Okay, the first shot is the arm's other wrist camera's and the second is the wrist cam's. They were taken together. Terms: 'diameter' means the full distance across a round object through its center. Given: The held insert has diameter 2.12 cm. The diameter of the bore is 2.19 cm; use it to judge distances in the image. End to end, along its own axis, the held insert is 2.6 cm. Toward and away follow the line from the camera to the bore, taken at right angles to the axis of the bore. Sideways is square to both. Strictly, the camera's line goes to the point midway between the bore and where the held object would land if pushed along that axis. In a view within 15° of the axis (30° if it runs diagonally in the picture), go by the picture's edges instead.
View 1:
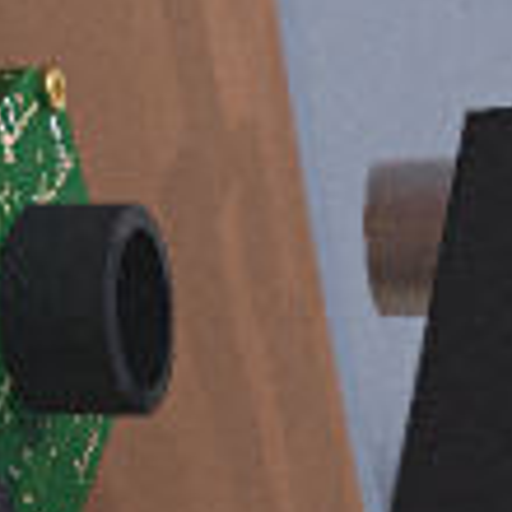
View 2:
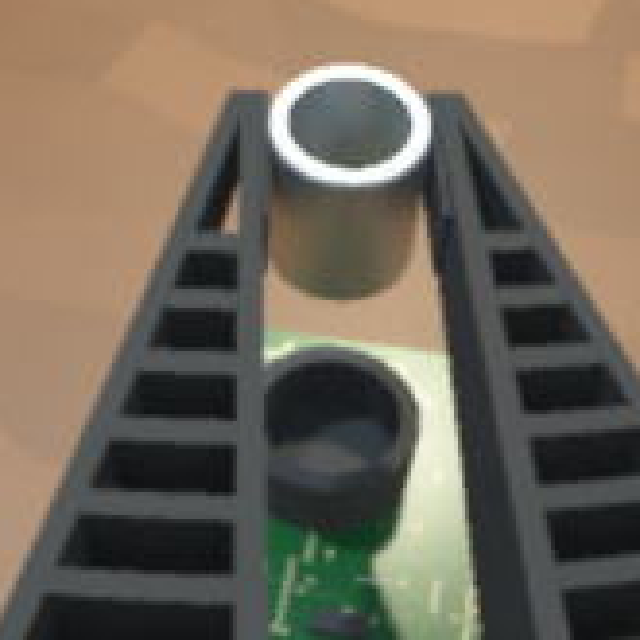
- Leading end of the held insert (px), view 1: (380, 238)
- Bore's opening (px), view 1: (144, 309)
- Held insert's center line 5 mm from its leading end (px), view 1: (418, 237)
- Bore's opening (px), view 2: (330, 415)
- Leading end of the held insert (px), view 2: (339, 242)
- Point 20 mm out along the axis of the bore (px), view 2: (340, 343)
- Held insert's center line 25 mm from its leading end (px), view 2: (349, 128)
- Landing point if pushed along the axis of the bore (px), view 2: (326, 358)
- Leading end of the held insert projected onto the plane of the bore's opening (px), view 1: (158, 247)

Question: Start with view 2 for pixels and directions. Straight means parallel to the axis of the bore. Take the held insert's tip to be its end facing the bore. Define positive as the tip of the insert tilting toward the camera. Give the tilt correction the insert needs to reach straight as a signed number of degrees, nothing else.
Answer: 3.8

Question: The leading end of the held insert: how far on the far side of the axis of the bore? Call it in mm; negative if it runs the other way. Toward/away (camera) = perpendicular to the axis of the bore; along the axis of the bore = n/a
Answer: 11

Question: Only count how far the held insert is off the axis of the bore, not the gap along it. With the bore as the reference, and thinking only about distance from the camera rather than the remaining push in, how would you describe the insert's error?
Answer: Further from the camera than the target

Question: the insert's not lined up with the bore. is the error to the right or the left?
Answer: to the left

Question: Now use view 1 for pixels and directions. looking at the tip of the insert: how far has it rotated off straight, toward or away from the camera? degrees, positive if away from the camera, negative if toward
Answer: +3.5°
